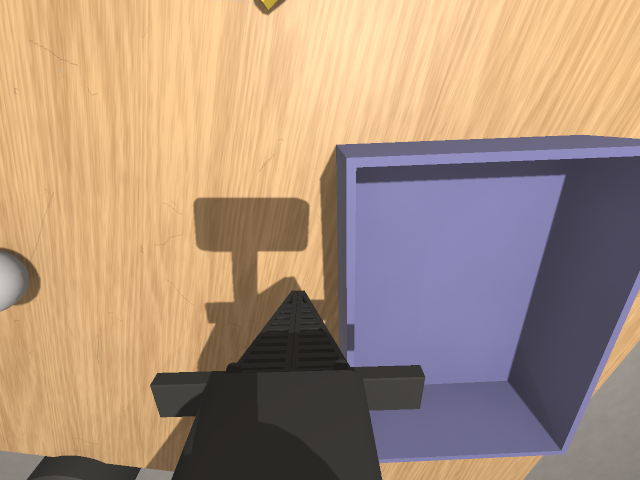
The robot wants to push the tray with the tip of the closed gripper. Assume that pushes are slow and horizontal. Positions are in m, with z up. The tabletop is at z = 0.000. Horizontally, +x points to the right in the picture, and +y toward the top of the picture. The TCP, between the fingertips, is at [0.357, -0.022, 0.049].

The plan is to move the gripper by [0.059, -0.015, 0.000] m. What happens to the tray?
It slides along with almost no turn.

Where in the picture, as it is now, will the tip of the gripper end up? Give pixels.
[405, 315]

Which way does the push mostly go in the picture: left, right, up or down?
right

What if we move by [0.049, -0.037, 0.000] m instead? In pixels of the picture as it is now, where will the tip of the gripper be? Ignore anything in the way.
[383, 346]

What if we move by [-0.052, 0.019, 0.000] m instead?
[194, 263]

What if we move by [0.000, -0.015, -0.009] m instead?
[299, 307]
